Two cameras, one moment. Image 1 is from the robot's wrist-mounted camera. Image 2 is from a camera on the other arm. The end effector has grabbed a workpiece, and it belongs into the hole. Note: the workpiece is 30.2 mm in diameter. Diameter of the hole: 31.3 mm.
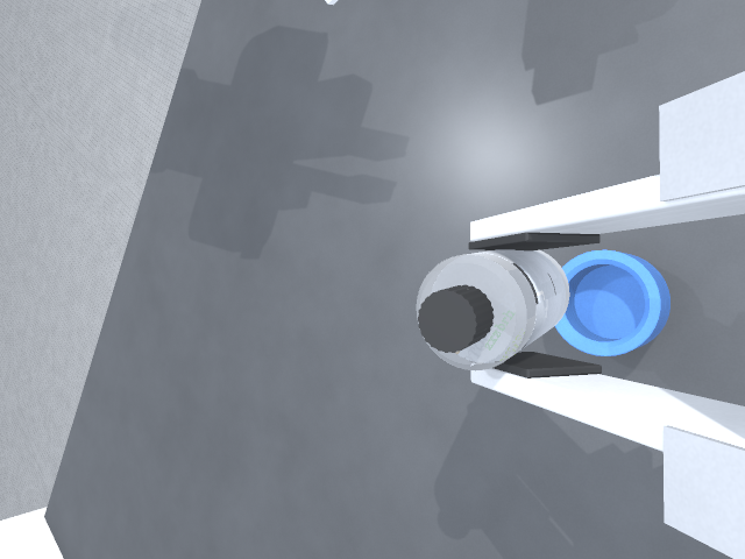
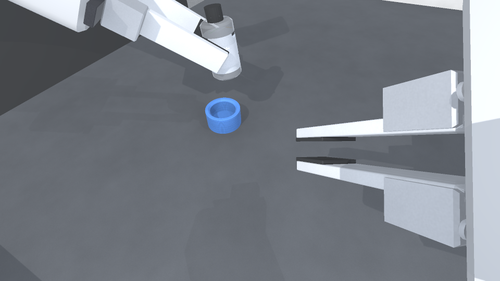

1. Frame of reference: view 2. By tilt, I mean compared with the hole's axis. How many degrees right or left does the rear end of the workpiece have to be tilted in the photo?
5° right.

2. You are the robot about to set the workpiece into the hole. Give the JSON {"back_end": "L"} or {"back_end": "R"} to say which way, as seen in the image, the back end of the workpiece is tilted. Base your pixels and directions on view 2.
{"back_end": "L"}

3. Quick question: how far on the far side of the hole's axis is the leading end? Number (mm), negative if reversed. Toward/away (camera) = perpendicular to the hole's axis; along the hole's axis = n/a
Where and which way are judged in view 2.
-6.2

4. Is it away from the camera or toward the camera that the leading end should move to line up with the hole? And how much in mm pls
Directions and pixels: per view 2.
away, 6.2 mm

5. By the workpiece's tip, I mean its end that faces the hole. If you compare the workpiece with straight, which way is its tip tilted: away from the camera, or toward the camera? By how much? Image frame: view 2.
Toward the camera, 6 degrees
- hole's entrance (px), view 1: (600,303)
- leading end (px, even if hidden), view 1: (524,291)
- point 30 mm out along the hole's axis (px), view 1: (577,305)
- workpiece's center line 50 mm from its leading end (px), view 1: (469,312)
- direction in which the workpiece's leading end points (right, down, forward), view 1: [0.52, -0.09, 0.85]
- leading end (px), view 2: (227,74)
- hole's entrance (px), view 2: (222,108)
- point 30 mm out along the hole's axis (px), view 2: (219,87)
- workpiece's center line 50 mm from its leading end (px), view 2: (216,23)
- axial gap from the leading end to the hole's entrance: 50.4 mm
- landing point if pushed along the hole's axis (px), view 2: (232,110)
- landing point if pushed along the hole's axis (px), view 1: (571,290)

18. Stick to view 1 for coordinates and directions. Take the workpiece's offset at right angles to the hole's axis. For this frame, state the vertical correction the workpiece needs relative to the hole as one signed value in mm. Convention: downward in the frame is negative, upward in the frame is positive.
-5.9 mm

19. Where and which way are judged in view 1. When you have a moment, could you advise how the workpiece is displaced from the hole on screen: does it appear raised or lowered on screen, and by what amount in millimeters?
Raised, 5.9 mm
